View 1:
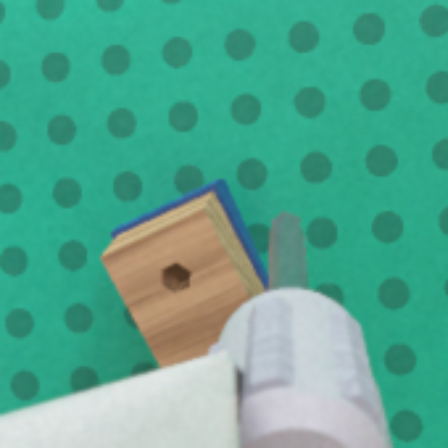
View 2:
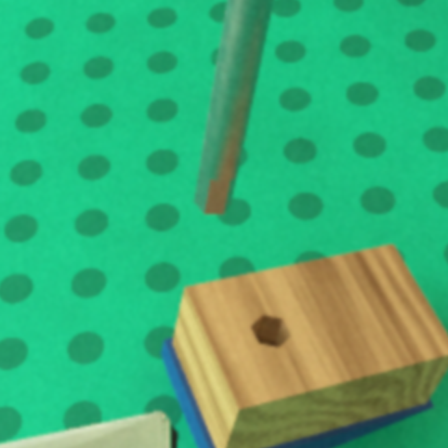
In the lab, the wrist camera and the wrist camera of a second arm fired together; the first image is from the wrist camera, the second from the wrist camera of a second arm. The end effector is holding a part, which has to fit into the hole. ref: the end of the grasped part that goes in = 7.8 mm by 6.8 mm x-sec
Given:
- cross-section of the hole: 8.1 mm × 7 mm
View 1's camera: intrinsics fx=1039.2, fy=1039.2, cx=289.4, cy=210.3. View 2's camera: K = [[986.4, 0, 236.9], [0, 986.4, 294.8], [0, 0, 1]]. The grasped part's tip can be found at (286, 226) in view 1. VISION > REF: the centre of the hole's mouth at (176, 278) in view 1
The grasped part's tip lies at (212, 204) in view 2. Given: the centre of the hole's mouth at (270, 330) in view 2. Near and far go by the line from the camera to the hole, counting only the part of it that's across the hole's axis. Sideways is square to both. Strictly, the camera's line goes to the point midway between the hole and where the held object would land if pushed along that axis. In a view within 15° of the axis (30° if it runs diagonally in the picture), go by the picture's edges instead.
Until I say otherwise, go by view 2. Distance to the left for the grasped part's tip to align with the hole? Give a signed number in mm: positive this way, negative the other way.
-18

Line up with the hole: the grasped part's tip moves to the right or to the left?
Right

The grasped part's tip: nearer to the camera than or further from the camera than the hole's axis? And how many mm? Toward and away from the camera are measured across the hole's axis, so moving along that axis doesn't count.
25 mm further

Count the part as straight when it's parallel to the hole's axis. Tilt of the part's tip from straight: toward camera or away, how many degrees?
Toward, 3.3°

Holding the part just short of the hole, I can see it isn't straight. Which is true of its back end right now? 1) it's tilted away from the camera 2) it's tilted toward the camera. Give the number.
1

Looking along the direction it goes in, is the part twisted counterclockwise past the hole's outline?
Yes.

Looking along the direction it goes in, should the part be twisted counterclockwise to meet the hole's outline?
No.

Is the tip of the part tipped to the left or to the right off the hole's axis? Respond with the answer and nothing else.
Right

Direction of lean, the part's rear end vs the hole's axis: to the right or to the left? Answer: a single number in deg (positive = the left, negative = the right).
1.9
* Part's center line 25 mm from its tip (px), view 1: (287, 253)
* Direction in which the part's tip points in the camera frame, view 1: [-0.01, -0.22, 0.97]
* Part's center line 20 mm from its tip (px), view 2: (226, 128)
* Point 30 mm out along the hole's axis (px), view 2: (306, 229)
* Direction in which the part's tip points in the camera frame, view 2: [-0.15, 0.65, 0.74]
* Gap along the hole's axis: 3 mm
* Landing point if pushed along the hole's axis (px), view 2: (210, 214)
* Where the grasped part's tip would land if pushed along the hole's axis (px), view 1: (287, 222)

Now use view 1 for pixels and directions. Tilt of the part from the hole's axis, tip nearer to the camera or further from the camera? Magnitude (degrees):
2.6° further

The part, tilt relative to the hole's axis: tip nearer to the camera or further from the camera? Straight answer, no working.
Further
